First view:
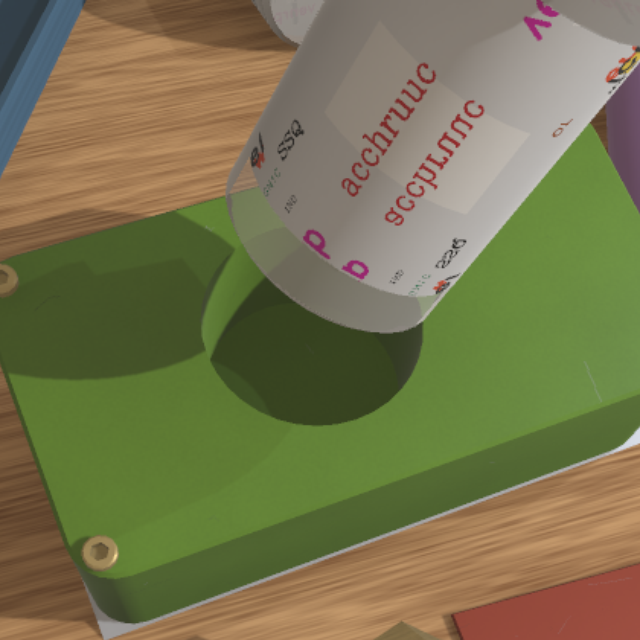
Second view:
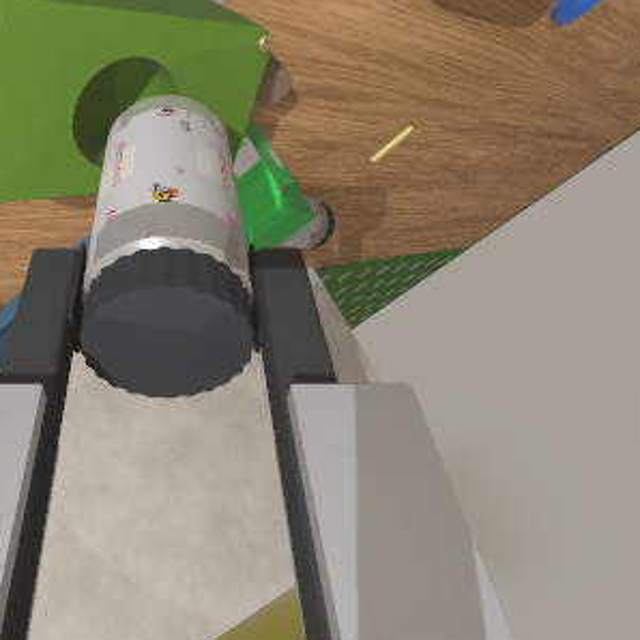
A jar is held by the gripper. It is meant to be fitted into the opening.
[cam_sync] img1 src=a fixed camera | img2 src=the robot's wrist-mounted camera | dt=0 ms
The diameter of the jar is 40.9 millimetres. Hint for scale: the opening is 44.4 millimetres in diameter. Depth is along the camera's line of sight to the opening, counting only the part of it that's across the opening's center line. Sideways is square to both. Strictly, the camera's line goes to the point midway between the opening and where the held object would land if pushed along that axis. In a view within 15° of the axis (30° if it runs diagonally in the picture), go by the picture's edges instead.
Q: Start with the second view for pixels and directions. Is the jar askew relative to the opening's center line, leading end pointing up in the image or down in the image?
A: Up
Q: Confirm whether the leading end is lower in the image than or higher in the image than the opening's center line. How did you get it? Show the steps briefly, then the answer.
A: Leading end at (168, 150), opening at (128, 117)
Gap along the axis ≈ 29.4 mm
Pushed straight in, it lands at (129, 113)
Its miss has a component of 3.2 px up in the image
Scale that way ≈ 2.73 px/mm
Offset = 3.2 / 2.73 = 1.2 mm
=> Higher
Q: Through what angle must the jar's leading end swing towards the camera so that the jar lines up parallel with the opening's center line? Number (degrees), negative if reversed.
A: 20
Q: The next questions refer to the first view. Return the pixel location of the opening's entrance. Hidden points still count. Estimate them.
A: (313, 322)
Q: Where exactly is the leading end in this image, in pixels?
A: (329, 246)
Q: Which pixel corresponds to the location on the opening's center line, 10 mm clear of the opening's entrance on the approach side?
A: (317, 296)
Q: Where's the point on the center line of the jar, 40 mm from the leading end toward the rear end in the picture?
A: (463, 51)
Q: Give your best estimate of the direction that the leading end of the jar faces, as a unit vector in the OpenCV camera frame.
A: [-0.50, 0.50, 0.71]
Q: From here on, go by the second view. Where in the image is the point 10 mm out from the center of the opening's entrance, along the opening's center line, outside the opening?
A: (140, 129)
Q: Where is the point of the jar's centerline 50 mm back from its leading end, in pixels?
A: (167, 246)
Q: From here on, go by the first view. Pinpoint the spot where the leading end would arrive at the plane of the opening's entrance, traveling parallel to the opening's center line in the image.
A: (316, 328)
